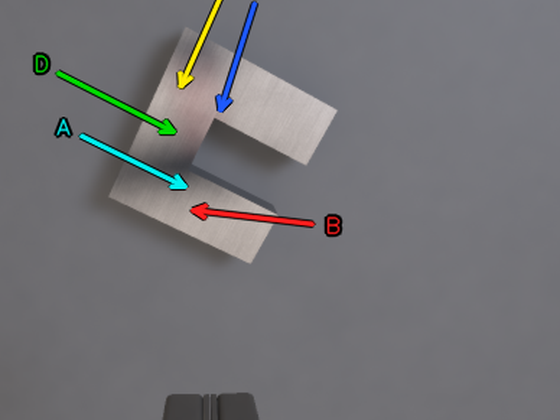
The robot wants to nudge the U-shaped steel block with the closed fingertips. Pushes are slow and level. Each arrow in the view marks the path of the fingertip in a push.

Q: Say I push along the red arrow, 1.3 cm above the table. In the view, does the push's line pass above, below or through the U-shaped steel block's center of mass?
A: Below it

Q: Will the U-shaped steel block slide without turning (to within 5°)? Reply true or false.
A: false
